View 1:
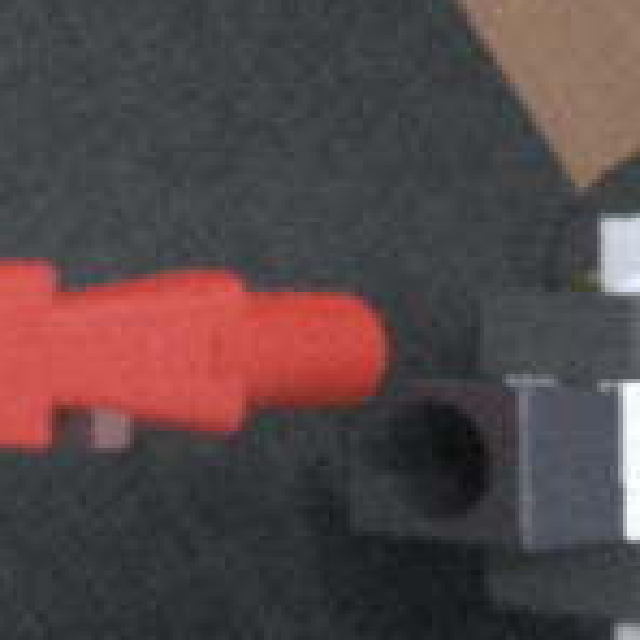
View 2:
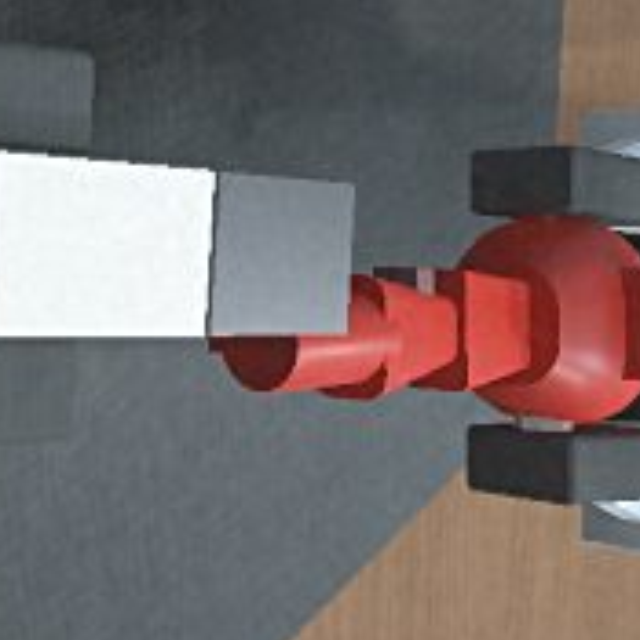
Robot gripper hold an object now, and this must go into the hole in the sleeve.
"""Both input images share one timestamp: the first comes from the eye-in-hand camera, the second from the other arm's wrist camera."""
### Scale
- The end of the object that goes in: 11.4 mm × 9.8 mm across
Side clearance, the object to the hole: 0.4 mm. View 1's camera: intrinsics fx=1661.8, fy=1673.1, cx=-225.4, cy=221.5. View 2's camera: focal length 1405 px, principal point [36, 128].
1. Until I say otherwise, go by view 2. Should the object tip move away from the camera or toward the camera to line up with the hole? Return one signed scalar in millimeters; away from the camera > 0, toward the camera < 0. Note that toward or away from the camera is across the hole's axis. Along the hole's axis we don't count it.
-7.0
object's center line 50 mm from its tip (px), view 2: [493, 324]

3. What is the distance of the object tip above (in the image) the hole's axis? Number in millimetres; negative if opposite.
-8.7
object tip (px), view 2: [259, 343]
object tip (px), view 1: [341, 350]
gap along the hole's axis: 3.7 mm

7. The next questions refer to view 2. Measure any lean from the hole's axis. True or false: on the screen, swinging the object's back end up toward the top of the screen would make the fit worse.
True

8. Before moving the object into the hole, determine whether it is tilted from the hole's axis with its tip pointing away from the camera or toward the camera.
toward

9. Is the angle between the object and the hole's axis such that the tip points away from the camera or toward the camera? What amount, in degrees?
toward, 9°
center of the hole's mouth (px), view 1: [431, 461]
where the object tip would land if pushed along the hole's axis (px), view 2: [232, 344]
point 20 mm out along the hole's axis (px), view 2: [420, 259]
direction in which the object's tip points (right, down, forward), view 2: [-0.70, -0.06, -0.71]
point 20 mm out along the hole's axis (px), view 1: [292, 468]
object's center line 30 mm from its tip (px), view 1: [72, 353]
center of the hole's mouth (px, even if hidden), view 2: [285, 252]
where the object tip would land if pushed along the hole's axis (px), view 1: [365, 351]

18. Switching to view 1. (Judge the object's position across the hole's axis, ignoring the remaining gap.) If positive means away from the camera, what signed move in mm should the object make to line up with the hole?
-5.8 mm
